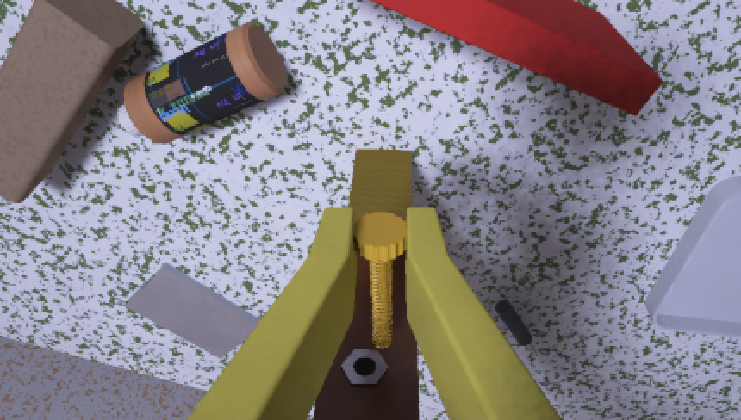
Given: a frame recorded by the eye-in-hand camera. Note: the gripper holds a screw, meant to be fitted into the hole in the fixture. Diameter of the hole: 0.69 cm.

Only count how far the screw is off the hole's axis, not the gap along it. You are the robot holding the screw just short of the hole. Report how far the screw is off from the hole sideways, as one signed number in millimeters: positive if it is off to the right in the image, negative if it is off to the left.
+5.1 mm

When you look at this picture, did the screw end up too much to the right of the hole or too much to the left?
right

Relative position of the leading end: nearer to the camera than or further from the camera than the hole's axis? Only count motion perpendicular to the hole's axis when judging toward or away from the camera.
further

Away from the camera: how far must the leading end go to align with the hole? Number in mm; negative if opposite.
-3.6
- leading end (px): [381, 341]
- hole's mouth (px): [364, 366]
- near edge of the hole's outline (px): [364, 375]
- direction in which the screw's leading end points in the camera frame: [0.00, 0.81, 0.59]
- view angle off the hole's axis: 37°
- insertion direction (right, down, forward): [-0.03, 0.81, 0.59]

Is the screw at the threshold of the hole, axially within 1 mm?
no
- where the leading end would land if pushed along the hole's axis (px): [381, 356]
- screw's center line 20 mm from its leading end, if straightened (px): [383, 295]
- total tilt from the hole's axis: 2°
